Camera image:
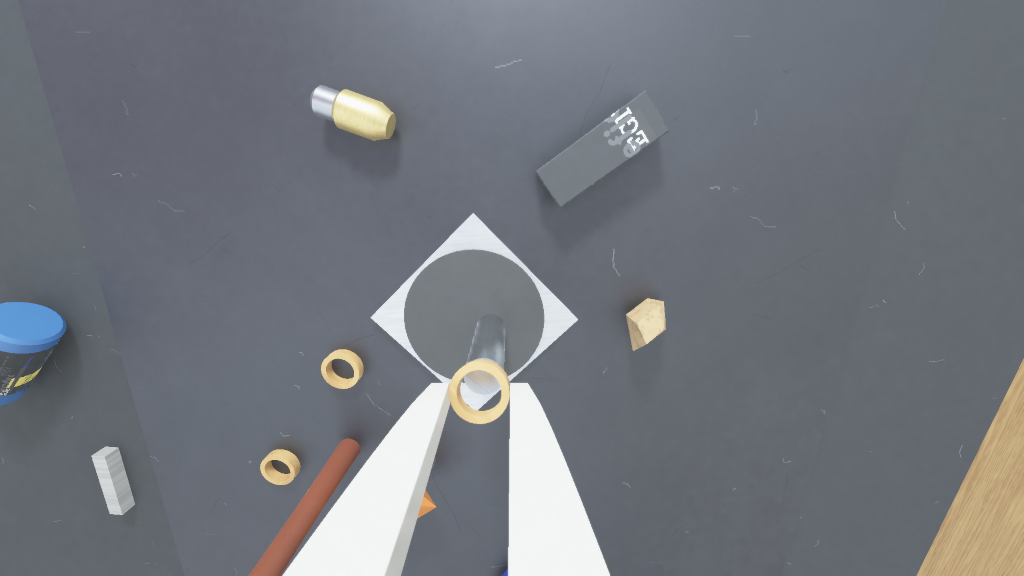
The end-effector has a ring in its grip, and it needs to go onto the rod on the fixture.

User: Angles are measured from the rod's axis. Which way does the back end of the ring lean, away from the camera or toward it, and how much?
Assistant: Toward the camera, 15 degrees.
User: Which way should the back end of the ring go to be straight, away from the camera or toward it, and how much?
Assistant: Away from the camera, 15 degrees.
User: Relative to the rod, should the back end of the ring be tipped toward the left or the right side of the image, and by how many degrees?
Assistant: Toward the right side, 7 degrees
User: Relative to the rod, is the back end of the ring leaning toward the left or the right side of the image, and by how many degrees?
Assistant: Toward the left side, 7 degrees
